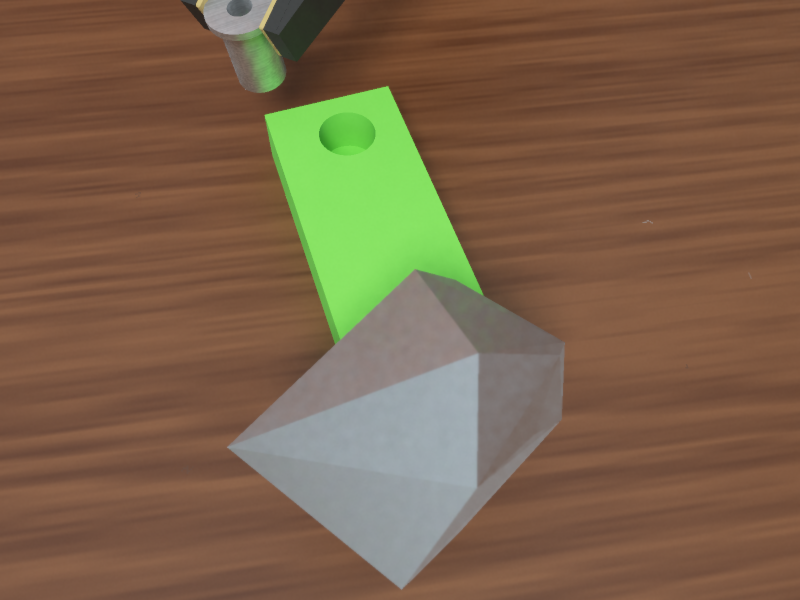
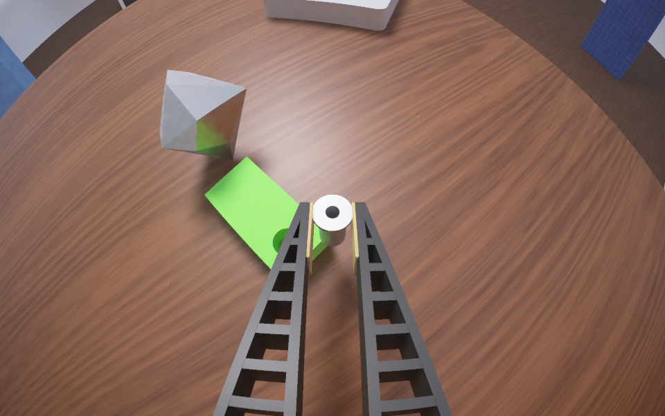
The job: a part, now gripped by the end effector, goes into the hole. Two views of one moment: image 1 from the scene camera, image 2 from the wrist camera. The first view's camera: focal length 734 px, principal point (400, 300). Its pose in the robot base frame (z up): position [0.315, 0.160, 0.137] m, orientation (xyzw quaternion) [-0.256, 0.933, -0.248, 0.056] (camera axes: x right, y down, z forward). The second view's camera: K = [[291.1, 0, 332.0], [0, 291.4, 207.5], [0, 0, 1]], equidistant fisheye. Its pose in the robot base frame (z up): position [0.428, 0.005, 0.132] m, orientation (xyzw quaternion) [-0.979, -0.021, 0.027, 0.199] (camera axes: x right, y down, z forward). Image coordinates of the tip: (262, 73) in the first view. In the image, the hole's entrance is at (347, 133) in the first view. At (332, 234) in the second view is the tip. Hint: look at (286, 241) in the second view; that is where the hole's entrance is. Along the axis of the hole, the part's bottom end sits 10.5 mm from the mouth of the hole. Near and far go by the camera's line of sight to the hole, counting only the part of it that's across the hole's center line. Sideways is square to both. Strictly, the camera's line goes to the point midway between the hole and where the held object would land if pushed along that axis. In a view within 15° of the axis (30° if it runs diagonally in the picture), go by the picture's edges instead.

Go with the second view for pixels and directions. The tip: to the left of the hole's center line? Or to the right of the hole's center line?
right
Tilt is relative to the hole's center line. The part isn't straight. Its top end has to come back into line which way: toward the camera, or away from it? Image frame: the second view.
toward
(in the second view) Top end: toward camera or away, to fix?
toward
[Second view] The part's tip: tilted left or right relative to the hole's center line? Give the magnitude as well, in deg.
left, 5°
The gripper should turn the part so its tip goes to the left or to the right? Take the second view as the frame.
So the tip goes to the right.
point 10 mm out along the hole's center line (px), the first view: (345, 107)
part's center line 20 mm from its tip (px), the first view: (242, 15)
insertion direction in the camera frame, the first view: [-0.02, 0.49, 0.87]
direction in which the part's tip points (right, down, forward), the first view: [0.07, 0.42, 0.91]
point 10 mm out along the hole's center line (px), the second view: (282, 236)
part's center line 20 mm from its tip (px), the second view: (332, 215)
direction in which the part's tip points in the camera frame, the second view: [0.00, 0.49, 0.87]
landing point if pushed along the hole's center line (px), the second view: (333, 240)
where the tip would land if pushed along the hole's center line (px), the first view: (267, 102)
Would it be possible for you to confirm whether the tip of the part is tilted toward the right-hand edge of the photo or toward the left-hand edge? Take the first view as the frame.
It is tilted toward the right-hand edge.
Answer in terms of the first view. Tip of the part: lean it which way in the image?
Left
